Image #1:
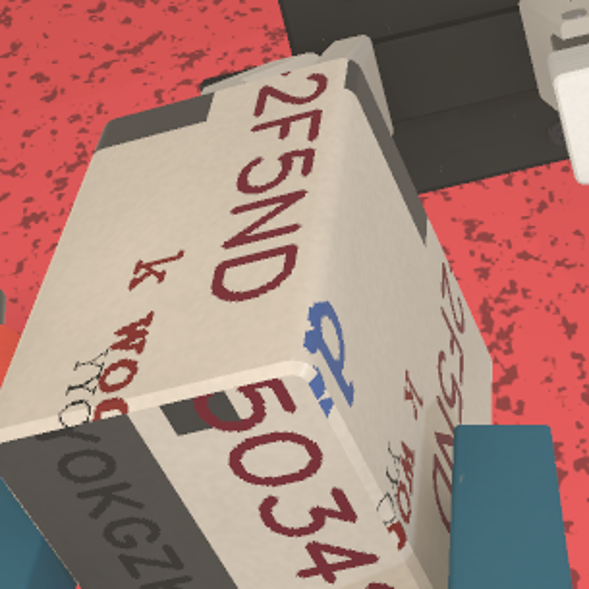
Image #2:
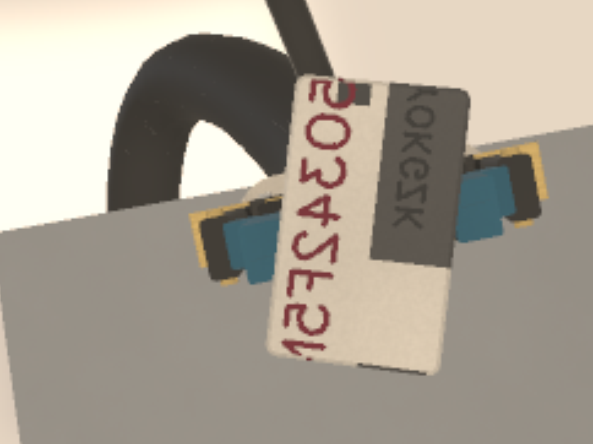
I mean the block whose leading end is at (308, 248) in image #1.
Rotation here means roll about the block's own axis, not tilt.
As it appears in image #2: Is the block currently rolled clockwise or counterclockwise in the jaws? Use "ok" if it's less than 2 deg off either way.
clockwise

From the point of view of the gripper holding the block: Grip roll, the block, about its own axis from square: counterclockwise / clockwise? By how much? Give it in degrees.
counterclockwise, 17.9 deg

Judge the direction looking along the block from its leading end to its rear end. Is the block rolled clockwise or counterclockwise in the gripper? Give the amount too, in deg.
clockwise, 17.9 deg

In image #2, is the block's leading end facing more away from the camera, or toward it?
toward
